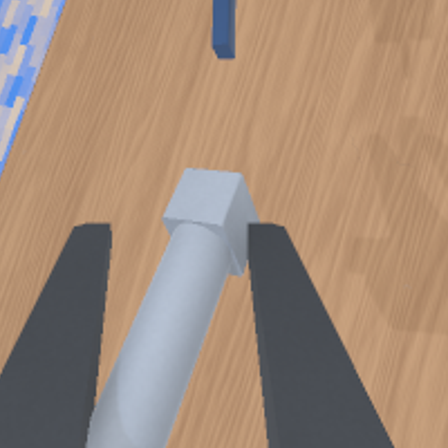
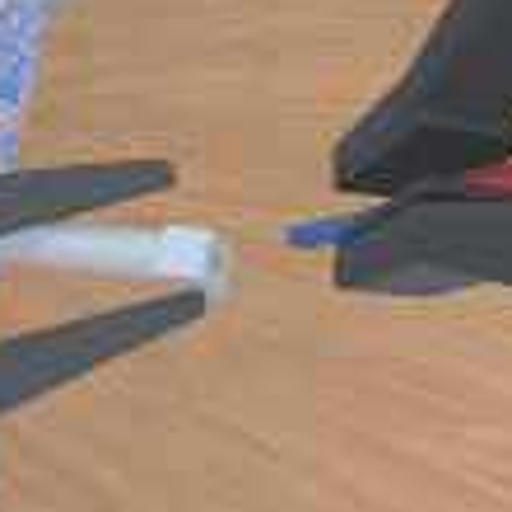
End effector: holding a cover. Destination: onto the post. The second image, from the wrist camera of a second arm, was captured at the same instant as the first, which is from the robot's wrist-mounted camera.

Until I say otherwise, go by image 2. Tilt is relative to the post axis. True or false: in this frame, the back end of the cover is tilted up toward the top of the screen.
True
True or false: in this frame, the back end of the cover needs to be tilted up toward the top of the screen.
False
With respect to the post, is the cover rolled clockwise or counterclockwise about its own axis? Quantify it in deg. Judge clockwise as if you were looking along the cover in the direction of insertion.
7° counterclockwise
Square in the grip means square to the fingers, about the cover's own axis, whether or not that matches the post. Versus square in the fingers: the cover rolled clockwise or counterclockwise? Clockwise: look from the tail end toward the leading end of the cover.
Counterclockwise
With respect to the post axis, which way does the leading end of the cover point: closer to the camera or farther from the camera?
Farther
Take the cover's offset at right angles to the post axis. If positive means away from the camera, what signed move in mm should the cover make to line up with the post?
-3.4 mm
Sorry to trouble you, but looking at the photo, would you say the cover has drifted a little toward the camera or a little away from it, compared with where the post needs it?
away
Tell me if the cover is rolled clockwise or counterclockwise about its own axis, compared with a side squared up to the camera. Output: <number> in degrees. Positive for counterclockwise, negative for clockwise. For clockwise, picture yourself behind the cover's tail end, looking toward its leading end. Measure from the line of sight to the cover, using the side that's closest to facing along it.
14
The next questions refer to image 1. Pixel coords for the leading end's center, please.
(223, 195)
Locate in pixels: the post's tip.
(223, 52)
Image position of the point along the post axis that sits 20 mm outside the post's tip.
(220, 166)
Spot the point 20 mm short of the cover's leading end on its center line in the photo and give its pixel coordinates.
(178, 309)
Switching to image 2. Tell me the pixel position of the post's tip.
(297, 239)
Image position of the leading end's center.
(218, 263)
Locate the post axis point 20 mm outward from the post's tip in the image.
(218, 258)
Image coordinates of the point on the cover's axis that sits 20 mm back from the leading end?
(127, 252)
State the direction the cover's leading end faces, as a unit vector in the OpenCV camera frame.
[0.93, 0.21, -0.31]
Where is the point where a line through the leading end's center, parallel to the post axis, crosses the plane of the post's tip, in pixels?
(311, 242)
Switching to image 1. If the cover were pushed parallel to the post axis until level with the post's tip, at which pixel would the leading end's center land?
(226, 61)
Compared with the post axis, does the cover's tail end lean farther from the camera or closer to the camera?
Closer
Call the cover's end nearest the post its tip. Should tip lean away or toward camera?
toward
